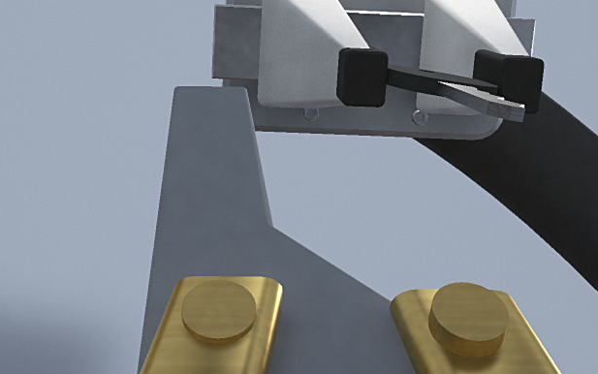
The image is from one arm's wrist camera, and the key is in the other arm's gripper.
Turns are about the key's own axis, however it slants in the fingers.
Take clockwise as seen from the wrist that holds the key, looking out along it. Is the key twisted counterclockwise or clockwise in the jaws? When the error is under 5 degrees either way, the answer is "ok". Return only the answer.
counterclockwise
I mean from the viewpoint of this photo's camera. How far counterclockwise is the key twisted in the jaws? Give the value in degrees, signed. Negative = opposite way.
-6.7
